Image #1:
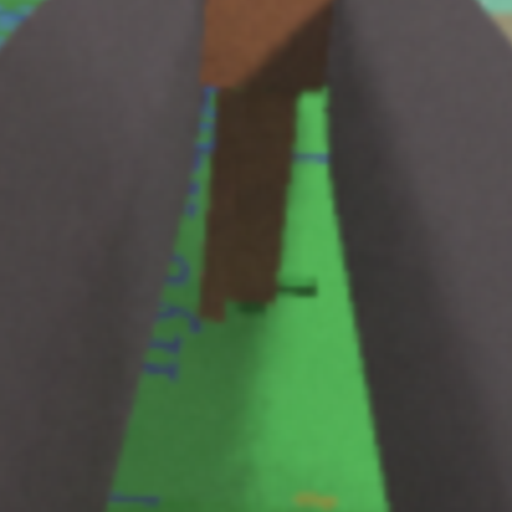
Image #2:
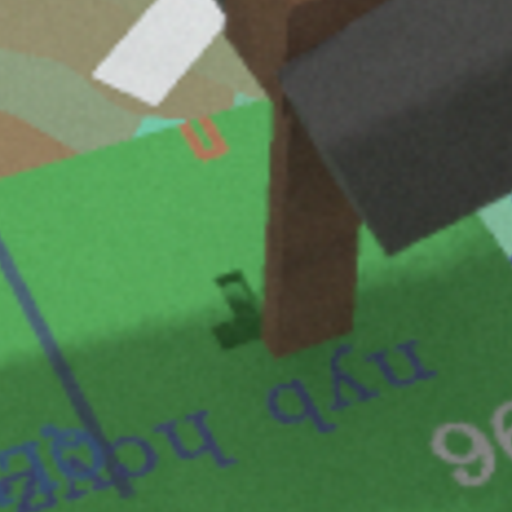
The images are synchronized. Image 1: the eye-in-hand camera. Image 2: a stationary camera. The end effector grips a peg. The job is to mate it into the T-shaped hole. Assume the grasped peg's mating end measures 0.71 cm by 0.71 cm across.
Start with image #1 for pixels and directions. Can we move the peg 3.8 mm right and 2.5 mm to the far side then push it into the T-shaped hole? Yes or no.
No. Tilt the peg's top 3 degrees left, pivoting on its tip. Then make that move, and guide it straight in.
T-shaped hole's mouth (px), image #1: [278, 284]
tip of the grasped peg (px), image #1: [237, 293]
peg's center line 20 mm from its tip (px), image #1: [254, 132]
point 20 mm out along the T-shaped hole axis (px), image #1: [286, 124]
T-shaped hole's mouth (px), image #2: [245, 305]
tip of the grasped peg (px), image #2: [293, 318]
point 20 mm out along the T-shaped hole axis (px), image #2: [259, 140]
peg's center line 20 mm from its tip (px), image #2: [304, 144]
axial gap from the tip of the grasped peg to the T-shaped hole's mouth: 1.3 mm
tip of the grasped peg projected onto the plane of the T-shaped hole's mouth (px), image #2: [292, 328]
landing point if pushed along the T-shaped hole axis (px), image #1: [237, 303]
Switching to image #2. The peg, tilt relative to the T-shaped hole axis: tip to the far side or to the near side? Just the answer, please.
near side
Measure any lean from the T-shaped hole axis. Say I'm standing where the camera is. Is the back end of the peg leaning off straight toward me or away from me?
Away
